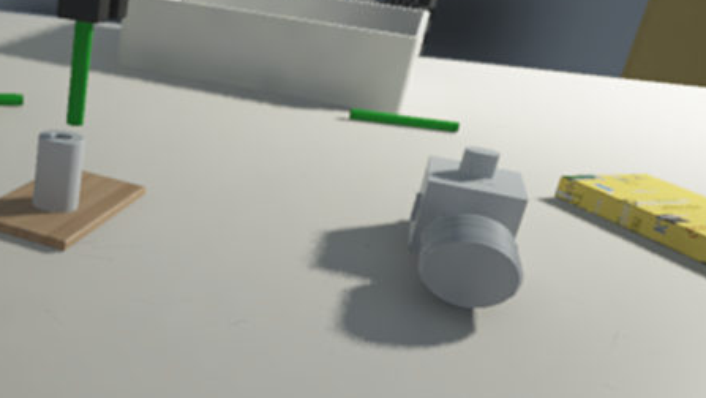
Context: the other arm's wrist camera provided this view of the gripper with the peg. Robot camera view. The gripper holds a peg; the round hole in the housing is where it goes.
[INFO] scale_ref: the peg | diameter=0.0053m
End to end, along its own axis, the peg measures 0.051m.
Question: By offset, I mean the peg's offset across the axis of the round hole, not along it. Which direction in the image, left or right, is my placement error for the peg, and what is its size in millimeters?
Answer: Right, 3 mm

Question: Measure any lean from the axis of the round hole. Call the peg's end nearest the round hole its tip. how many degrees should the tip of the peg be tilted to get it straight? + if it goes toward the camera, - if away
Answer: +7°
